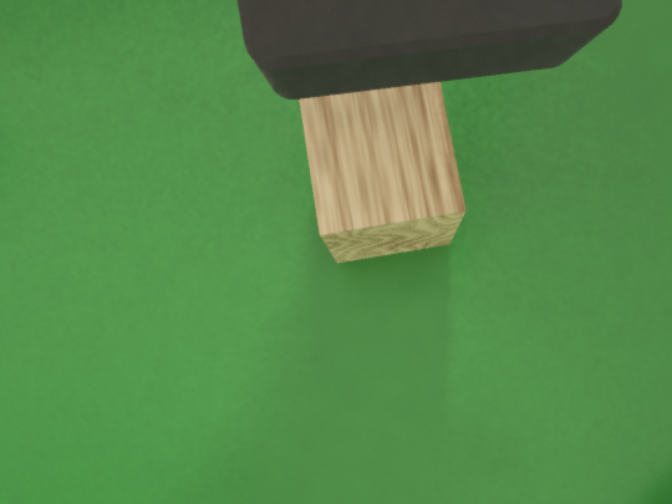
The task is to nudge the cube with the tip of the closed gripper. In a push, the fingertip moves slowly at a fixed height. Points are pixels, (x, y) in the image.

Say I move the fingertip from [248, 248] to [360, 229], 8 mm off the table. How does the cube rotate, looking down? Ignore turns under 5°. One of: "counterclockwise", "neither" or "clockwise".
counterclockwise
